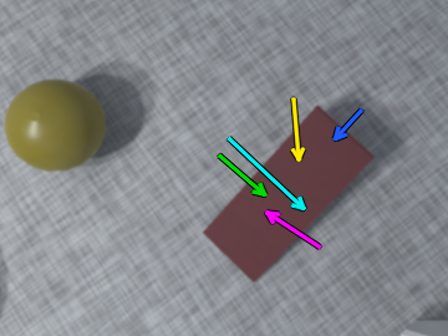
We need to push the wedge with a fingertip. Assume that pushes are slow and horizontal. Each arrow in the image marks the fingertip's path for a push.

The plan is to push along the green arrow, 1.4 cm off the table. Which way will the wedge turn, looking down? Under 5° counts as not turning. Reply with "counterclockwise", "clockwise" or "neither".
counterclockwise
